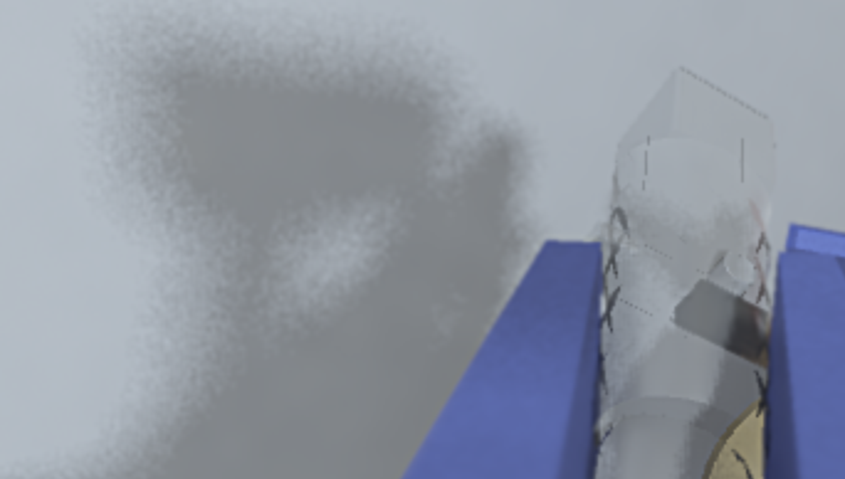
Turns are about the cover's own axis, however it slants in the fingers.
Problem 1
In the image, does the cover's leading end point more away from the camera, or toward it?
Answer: Away
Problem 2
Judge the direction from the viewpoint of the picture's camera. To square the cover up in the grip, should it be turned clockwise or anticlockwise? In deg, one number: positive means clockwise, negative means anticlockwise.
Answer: -31
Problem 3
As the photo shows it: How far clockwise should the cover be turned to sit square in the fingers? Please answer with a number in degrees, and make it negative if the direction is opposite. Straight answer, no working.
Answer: -31
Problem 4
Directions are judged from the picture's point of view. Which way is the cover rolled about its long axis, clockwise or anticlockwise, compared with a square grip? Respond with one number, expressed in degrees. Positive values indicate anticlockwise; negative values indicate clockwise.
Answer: -31
